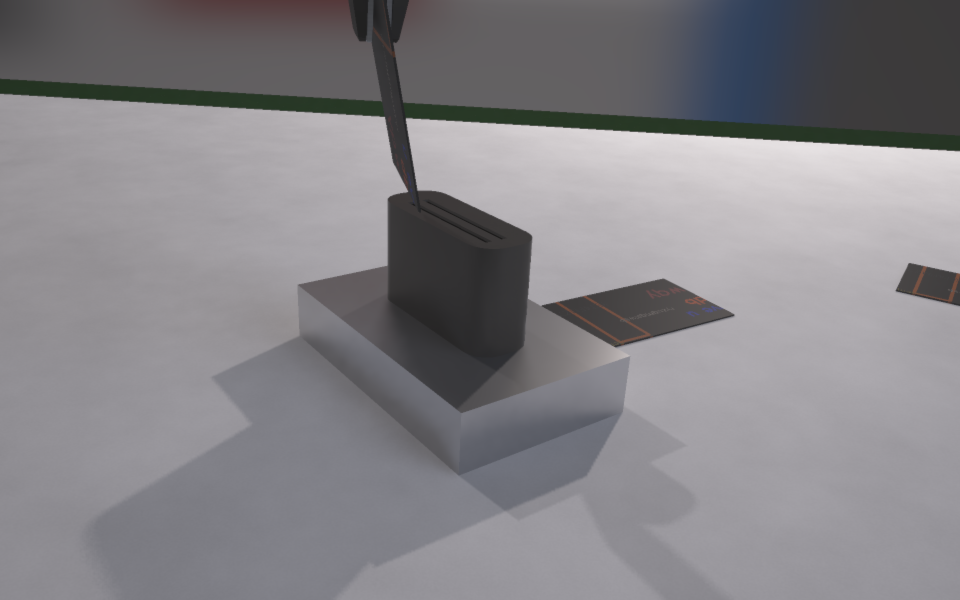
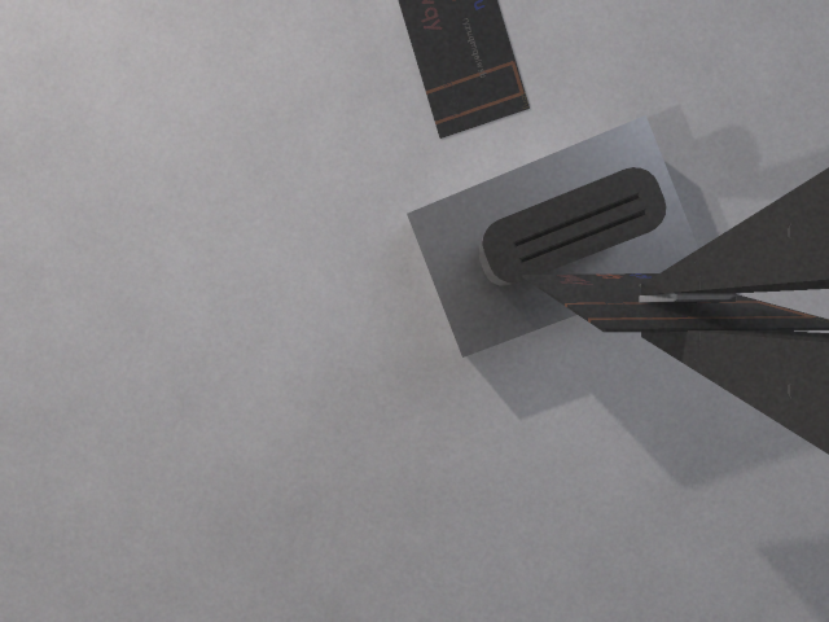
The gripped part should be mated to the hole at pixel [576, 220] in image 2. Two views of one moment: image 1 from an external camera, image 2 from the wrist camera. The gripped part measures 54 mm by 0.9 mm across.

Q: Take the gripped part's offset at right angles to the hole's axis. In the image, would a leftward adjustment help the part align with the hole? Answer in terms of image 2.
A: Yes

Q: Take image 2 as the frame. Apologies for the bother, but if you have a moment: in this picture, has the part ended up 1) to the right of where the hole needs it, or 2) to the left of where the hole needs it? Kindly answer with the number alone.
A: 1

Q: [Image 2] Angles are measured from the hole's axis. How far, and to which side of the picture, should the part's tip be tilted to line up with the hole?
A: 4.7° to the right

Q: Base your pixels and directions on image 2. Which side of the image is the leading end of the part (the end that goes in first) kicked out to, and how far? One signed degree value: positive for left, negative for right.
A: 4.7°

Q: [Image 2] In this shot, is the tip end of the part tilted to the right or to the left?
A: It's tilted to the left.

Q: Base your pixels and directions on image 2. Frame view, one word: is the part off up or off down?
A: down

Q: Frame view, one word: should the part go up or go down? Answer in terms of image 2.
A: up

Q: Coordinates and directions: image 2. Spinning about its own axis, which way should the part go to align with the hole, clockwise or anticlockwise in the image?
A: It should go anticlockwise.

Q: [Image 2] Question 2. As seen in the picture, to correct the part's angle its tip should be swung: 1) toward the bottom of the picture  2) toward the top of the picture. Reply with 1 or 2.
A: 1

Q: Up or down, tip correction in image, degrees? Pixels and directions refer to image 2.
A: Down 10.8°
